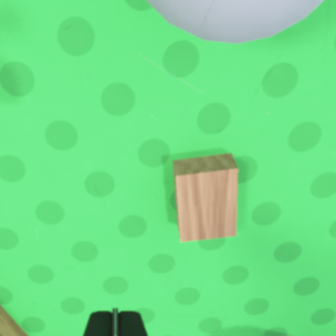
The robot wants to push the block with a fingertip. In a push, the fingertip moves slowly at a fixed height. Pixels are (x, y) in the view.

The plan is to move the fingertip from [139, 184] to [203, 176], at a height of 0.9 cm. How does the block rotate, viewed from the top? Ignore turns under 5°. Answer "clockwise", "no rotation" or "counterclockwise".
clockwise
